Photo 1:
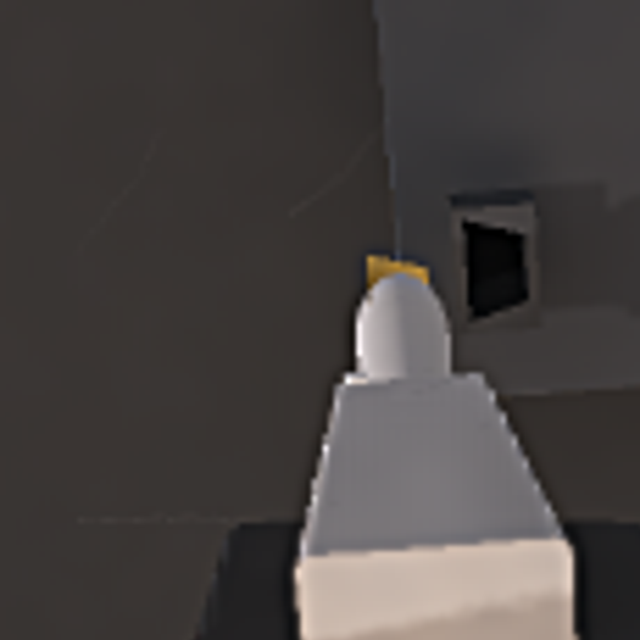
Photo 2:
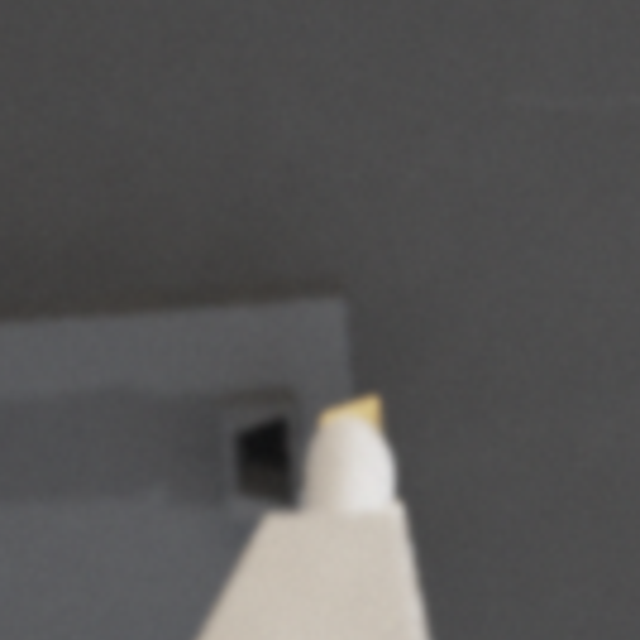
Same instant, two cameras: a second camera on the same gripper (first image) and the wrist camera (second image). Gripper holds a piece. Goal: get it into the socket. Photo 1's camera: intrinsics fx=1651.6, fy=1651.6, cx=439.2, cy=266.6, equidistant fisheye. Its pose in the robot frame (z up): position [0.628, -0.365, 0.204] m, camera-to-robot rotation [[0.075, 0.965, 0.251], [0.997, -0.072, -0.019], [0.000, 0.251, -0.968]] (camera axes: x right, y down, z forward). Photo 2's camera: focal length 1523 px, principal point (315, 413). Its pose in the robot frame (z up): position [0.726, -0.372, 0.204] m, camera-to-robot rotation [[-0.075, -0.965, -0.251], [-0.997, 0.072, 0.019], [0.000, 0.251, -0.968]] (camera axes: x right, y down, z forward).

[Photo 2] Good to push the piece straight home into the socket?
Not yet. Swing the piece's rear end 3° right, pivoting on its tip. Shift the piece 10.9 mm left and 3.3 mm to the far side. Then slide it straight in.
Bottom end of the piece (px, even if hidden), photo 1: (398, 301)
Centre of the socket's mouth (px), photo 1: (496, 269)
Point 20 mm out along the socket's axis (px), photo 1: (503, 320)
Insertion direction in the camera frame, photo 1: [0.00, -0.25, 0.97]
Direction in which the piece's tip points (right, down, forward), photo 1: [-0.05, -0.25, 0.97]
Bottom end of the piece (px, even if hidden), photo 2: (353, 443)
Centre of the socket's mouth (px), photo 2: (262, 463)
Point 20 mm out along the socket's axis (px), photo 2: (256, 515)
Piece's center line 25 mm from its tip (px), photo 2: (345, 508)
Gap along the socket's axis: 2.2 mm
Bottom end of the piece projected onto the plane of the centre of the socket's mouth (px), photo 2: (352, 438)
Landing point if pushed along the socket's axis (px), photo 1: (399, 296)
